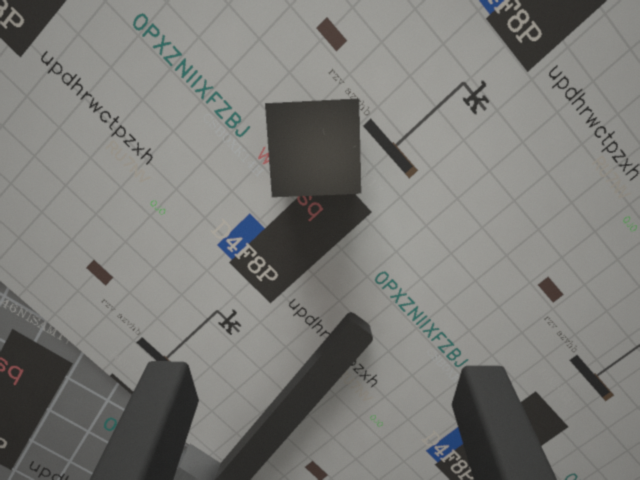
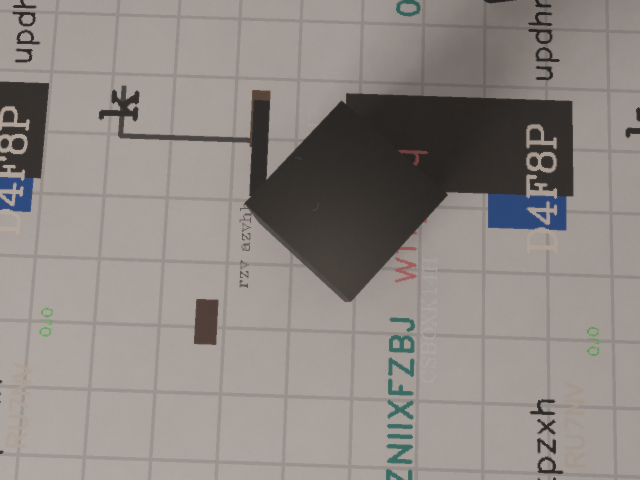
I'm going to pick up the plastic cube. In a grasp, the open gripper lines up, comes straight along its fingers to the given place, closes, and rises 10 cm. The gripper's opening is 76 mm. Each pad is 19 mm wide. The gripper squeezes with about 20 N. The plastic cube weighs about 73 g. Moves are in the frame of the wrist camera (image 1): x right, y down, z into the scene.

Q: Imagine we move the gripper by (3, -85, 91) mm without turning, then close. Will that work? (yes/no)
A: yes
